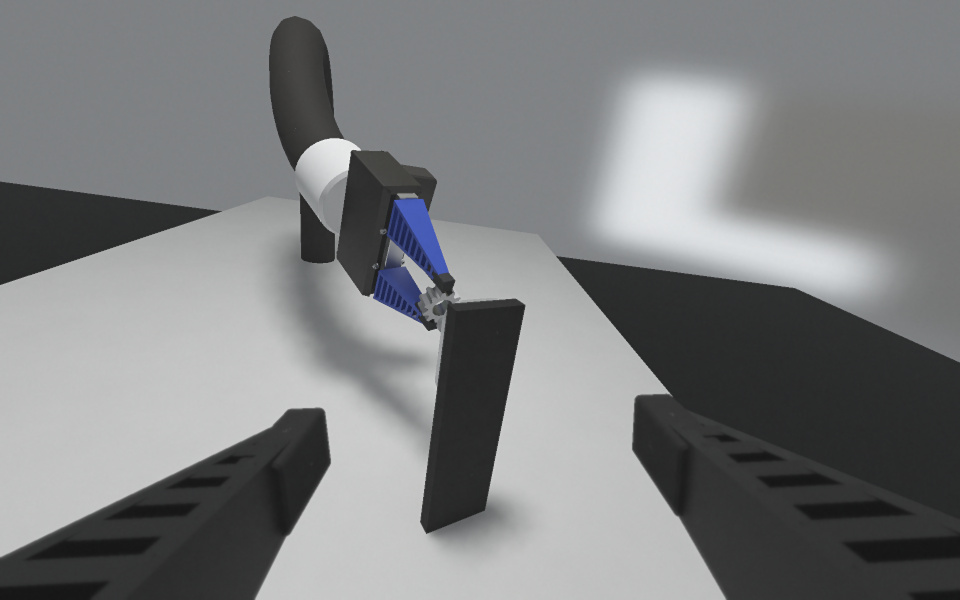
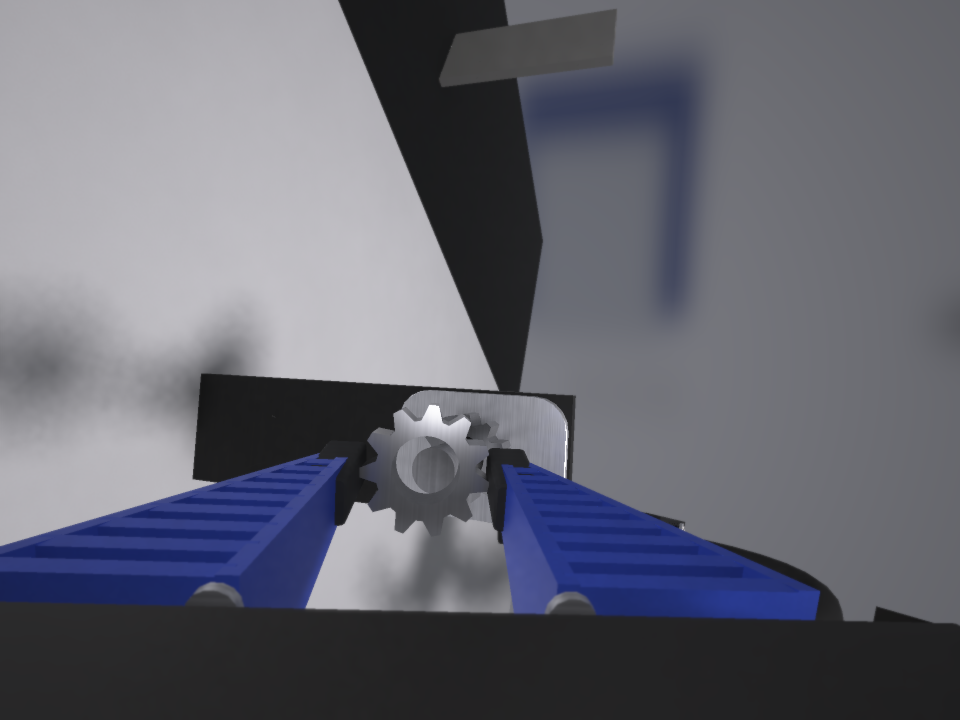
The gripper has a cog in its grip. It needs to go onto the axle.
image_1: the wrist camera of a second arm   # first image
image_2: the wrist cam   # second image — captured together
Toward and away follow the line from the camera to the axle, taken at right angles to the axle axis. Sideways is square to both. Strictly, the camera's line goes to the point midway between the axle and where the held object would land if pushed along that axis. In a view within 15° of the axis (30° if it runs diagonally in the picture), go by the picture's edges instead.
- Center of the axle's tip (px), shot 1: (445, 323)
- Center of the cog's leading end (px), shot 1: (442, 308)
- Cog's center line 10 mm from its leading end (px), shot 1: (437, 298)
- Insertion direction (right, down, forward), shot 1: [0.53, 0.38, -0.76]
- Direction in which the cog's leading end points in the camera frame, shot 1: [0.44, 0.68, -0.59]
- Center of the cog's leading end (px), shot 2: (427, 462)
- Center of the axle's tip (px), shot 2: (433, 470)
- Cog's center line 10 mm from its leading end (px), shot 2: (425, 469)
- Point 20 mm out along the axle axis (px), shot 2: (402, 483)
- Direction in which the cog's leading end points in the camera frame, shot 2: [-0.07, 0.04, 1.00]
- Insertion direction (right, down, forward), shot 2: [0.28, 0.06, 0.96]
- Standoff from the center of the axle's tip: 16.0 mm
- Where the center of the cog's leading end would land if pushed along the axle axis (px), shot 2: (449, 454)
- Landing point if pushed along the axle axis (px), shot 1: (452, 316)
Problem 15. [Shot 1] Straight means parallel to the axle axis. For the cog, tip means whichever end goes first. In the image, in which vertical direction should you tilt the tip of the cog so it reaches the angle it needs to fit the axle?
Up
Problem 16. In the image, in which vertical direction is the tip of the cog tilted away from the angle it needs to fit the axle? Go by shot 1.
Down
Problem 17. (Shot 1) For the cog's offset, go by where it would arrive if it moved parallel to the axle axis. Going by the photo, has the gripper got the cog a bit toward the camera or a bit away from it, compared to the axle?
A bit away from the camera, 0.8 mm.
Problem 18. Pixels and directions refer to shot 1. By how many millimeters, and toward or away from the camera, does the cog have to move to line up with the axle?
0.8 mm toward the camera.
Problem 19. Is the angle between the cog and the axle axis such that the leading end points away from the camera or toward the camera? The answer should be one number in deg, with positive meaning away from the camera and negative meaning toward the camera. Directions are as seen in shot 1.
13.8
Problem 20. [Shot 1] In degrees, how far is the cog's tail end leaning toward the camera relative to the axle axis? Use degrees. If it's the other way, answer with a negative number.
13.8
